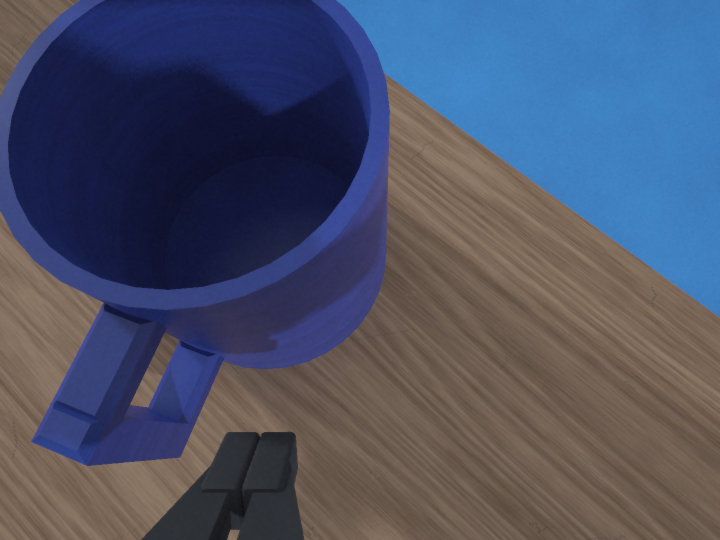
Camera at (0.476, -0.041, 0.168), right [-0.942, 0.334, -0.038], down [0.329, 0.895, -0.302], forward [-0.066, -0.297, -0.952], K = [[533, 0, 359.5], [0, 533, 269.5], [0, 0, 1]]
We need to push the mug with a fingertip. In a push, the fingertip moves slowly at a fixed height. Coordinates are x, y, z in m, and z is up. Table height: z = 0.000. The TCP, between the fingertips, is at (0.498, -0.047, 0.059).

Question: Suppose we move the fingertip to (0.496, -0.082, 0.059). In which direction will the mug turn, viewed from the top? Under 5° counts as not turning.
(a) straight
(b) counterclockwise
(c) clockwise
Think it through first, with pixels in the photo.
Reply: The push goes from (262, 450) to (226, 282).
In the photo, it goes mostly up.
The center of mass is at (238, 232). Projected to the push's height, it's at (210, 191).
The push's line passes through the center of mass.
Pushing up, through the center of mass, slides it with almost no turn.
Answer: a
